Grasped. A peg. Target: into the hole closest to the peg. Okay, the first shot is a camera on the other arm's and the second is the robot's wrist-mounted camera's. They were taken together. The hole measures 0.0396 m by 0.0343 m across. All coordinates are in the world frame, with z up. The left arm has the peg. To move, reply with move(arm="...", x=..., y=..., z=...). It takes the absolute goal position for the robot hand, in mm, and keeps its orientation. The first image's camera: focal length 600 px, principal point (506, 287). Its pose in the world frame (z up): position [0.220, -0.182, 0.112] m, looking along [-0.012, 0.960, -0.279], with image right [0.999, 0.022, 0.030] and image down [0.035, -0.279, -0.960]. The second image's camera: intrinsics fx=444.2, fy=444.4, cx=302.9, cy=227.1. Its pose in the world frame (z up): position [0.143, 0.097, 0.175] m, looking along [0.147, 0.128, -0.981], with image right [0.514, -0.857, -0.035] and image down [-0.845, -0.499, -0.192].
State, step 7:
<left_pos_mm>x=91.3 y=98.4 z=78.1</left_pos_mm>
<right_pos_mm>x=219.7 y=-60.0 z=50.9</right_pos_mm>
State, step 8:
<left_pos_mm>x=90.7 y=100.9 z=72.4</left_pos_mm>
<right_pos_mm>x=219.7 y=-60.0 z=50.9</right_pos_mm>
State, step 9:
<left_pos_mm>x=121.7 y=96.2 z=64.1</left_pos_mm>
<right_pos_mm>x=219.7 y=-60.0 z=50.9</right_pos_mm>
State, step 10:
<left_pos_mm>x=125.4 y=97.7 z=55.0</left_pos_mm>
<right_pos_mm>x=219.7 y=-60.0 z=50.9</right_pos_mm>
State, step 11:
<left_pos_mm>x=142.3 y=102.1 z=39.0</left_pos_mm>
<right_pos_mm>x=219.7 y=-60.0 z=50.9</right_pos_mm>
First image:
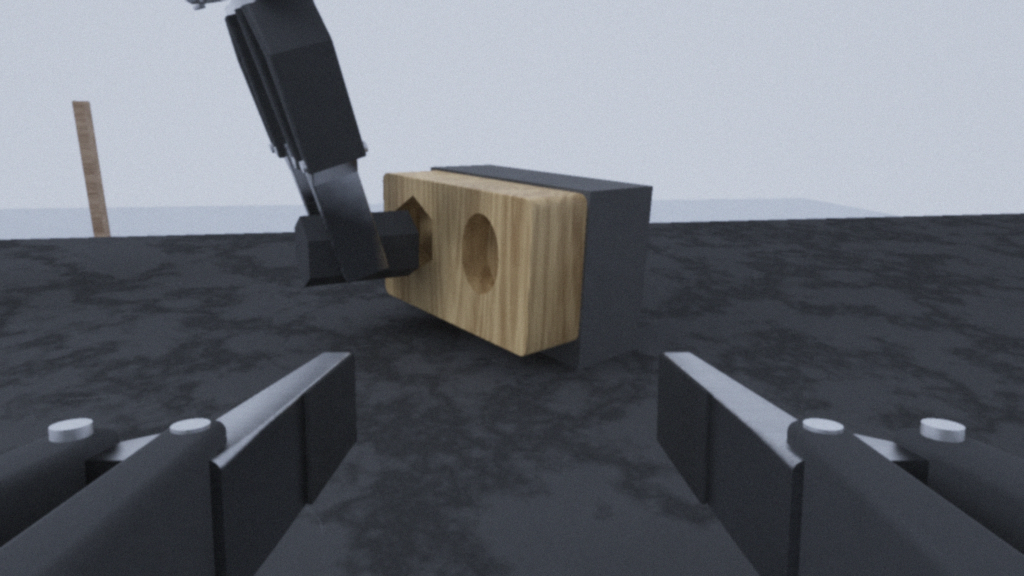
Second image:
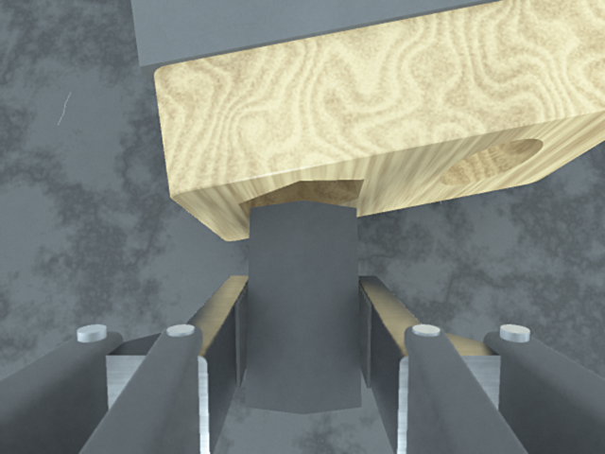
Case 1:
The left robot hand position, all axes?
x=142.3 y=102.1 z=39.0
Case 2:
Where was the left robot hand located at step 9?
x=121.7 y=96.2 z=64.1
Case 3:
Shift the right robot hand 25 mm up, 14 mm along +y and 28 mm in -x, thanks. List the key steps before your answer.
Now at x=219.7 y=-60.0 z=50.9
Move by x=-28.0 y=14.0 z=25.0
x: 219.7 - 28.0 = 191.7
y: -60.0 + 14.0 = -46.0
z: 50.9 + 25.0 = 75.9
Final answer: move(arm="right", x=191.7, y=-46.0, z=75.9)
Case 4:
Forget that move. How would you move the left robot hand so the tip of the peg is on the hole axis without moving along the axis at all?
move(arm="left", x=142.6, y=101.7, z=43.6)
